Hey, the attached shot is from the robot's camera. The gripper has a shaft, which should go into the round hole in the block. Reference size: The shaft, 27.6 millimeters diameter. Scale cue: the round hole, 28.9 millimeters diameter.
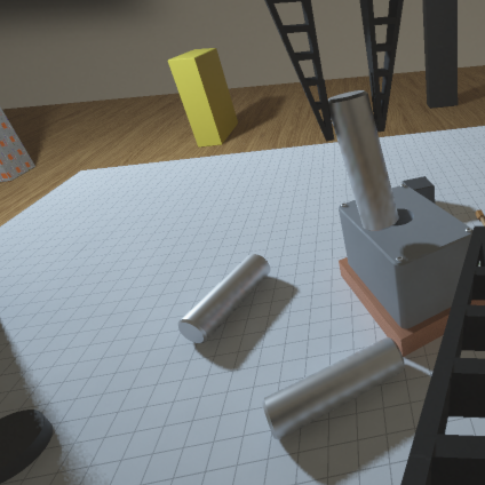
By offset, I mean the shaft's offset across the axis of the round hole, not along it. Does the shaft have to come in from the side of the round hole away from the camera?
No

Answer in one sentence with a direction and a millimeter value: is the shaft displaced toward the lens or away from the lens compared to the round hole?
It is displaced 34.6 mm toward the lens.

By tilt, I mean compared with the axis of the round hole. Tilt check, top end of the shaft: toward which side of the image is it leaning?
Left

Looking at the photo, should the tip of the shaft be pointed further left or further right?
It should be pointed further left.

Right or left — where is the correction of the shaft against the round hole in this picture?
Right

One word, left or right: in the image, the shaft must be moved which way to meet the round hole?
right

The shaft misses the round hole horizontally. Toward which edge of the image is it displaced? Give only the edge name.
left

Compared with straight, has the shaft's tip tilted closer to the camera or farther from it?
Closer to the camera.

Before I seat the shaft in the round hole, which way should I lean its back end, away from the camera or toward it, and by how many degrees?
Toward the camera, by 6 degrees.
